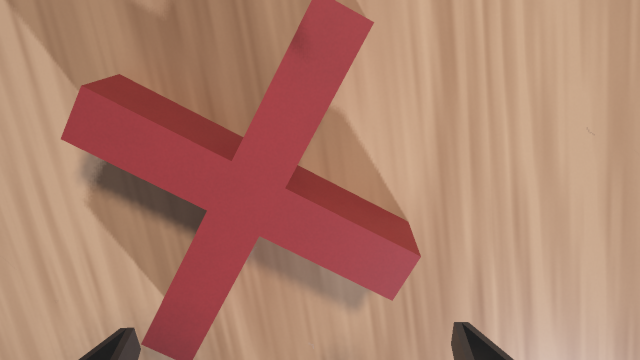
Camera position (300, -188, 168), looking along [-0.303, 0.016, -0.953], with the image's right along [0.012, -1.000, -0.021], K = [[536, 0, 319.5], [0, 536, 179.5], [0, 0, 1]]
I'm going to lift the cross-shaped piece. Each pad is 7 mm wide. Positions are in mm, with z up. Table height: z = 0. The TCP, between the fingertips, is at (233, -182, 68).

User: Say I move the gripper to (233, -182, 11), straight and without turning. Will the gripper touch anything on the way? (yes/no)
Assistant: yes

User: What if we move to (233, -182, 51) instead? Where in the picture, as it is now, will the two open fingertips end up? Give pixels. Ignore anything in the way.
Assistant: (162, 297) and (436, 291)

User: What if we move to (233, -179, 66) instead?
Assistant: (128, 331) and (436, 326)

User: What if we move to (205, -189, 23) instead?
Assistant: (218, 330) and (436, 326)

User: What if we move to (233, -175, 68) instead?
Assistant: (107, 336) and (421, 331)
